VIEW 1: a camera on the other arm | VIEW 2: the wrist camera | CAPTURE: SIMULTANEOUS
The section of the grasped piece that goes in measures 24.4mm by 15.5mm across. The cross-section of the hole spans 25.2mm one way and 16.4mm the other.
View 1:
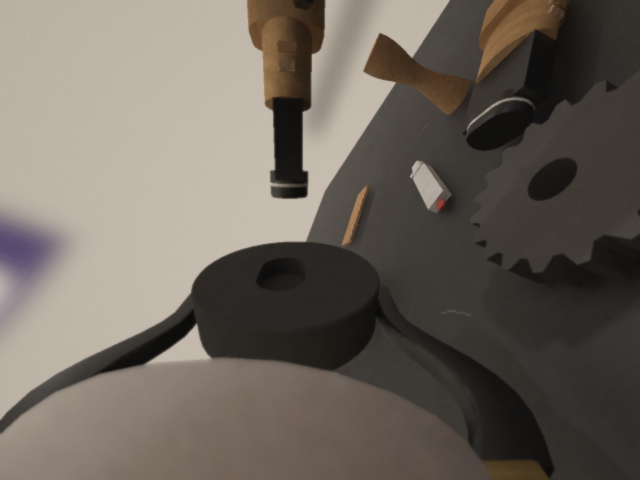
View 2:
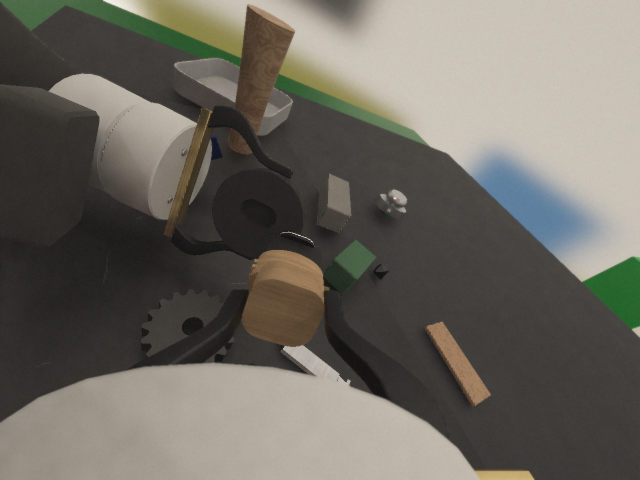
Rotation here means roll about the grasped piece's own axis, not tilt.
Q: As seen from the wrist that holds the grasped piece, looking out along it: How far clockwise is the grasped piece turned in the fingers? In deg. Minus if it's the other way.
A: +19.9
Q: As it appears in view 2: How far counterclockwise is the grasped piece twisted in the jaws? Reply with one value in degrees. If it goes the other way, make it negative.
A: -19.9
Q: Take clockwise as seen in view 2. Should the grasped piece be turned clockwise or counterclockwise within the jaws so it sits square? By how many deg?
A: counterclockwise, 19.9°
